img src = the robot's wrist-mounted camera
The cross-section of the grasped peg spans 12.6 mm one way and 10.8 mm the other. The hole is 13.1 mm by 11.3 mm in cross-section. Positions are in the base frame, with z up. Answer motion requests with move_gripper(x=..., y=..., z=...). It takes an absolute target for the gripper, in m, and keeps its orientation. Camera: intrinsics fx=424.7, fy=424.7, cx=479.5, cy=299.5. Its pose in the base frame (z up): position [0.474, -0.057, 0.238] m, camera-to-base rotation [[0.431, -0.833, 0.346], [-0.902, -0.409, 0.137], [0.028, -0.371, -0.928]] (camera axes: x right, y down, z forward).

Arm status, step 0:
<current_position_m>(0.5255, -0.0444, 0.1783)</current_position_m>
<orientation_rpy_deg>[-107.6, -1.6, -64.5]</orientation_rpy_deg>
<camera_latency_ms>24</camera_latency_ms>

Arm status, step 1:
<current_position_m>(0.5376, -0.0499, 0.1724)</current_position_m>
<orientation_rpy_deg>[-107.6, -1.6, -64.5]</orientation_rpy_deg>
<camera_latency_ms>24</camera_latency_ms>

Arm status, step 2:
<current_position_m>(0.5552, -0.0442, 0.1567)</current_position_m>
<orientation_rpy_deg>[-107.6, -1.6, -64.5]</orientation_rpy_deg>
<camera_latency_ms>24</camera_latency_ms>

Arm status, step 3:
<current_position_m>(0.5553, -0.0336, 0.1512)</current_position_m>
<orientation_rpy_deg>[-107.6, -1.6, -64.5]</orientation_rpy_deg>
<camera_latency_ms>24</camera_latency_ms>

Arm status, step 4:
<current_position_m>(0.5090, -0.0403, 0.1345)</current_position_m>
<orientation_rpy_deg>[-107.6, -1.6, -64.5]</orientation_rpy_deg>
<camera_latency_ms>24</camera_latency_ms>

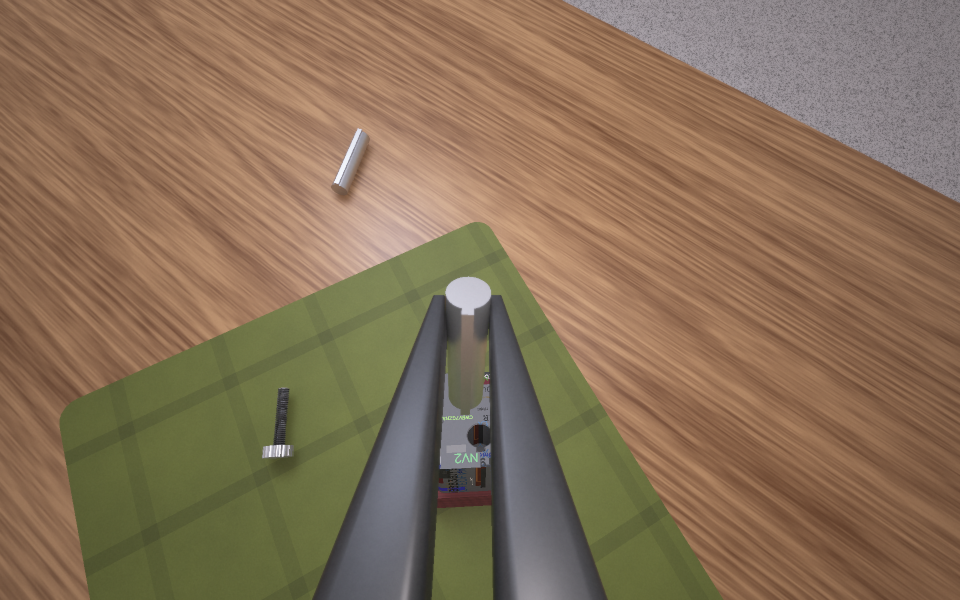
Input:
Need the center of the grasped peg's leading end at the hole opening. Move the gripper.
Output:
move_gripper(x=0.5049, y=-0.0493, z=0.0699)
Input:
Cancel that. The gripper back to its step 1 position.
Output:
move_gripper(x=0.5376, y=-0.0499, z=0.1724)
